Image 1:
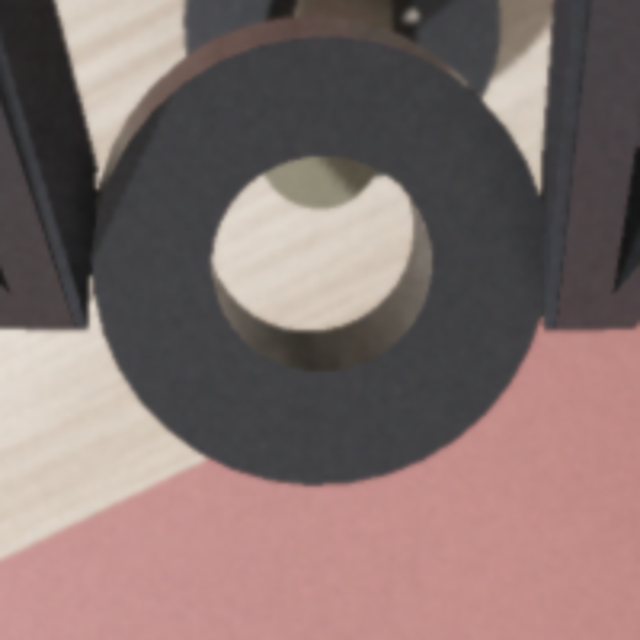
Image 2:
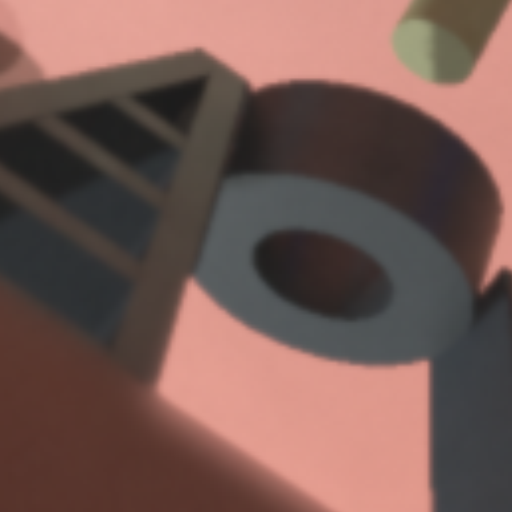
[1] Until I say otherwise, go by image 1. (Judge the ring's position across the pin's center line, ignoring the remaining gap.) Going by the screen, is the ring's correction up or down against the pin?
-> The correction is up on the screen.
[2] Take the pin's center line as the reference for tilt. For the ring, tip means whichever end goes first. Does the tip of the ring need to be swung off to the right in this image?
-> Yes.
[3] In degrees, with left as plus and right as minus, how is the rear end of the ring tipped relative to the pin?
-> -6°
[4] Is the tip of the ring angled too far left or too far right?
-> Too far left
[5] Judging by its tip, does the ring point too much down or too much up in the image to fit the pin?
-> down
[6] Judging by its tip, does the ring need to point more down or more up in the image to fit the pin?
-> up
